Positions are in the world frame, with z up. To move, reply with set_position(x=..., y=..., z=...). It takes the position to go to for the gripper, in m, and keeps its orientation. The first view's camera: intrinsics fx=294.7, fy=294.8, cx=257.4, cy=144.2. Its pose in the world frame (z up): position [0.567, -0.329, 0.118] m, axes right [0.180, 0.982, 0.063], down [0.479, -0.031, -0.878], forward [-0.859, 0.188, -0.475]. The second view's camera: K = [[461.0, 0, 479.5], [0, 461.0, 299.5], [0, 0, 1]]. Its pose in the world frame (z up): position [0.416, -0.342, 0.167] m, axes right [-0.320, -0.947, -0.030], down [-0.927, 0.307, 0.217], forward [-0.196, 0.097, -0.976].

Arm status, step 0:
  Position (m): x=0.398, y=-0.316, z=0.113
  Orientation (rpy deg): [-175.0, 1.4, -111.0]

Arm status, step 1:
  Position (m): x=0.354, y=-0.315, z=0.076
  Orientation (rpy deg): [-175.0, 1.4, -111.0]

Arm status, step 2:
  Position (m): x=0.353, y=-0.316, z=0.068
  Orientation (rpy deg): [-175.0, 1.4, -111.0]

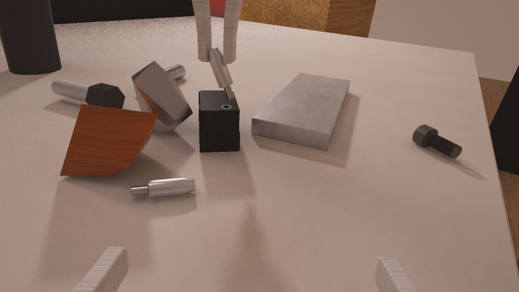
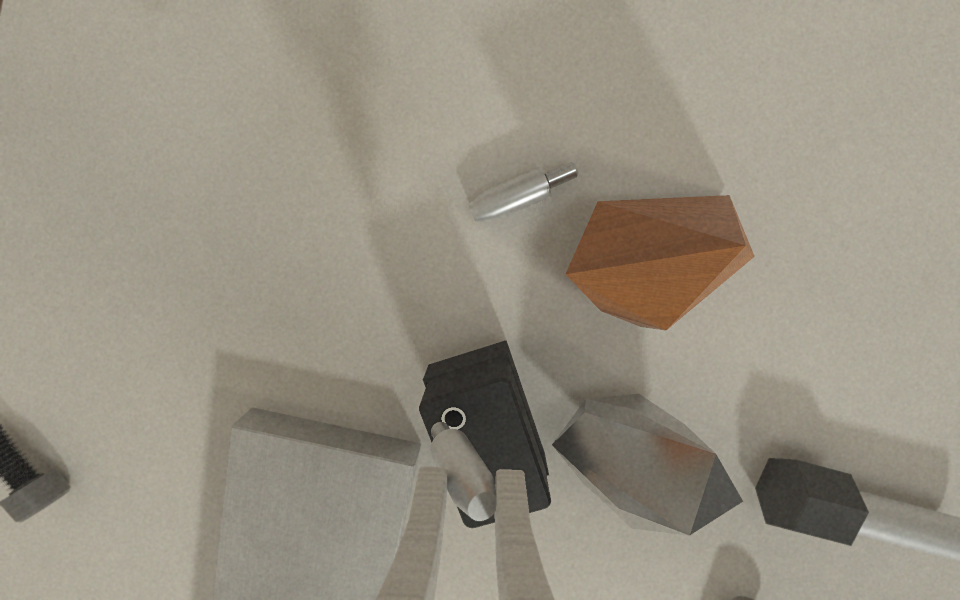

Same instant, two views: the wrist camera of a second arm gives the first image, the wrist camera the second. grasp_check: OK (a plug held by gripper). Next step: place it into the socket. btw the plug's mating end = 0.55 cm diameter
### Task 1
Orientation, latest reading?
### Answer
[-175.0, 1.4, -111.0]
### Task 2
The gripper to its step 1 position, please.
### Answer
set_position(x=0.354, y=-0.315, z=0.076)
